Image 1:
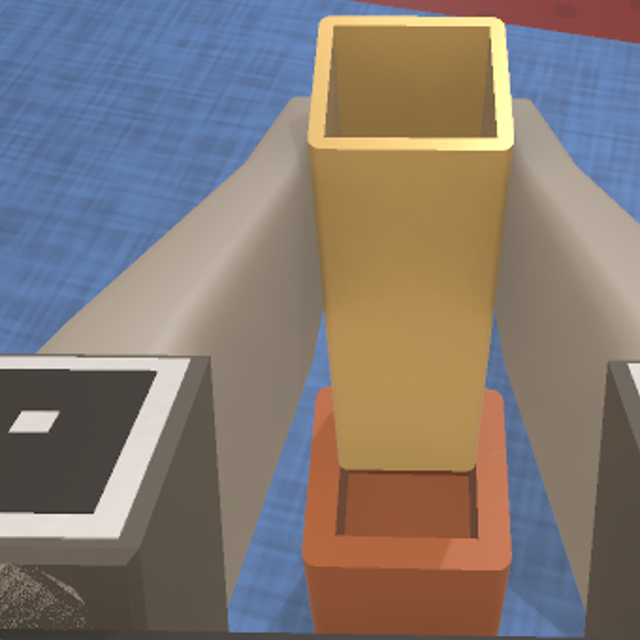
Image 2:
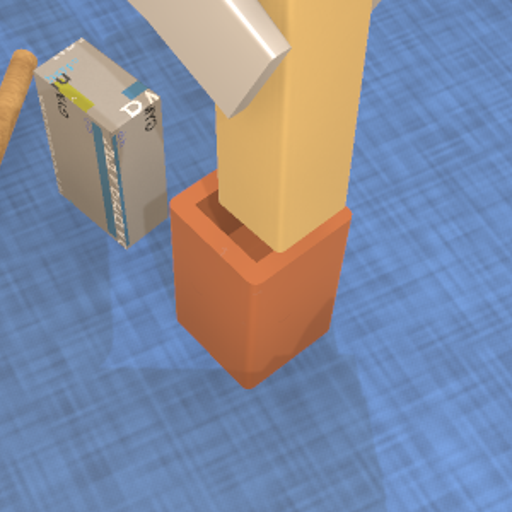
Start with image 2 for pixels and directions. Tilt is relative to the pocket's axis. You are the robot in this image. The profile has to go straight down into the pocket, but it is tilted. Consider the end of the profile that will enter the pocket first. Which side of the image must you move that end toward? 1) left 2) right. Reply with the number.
1

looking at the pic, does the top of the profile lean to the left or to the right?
left

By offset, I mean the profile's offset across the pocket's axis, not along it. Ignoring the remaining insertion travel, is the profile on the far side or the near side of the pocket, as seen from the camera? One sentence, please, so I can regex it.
It is on the near side.

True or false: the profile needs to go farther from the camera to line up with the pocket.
True

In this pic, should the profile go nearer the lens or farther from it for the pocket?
Farther

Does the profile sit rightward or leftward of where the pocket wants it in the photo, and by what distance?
Rightward, 4.6 mm

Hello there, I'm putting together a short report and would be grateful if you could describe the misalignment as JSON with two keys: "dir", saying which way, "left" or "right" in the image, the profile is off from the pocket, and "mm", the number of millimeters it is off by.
{"dir": "right", "mm": 4.6}

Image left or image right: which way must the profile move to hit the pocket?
Image left

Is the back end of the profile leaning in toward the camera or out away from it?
away

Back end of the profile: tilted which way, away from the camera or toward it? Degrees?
Away from the camera, 2°

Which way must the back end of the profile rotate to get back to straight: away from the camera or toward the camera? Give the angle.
Toward the camera, 2°
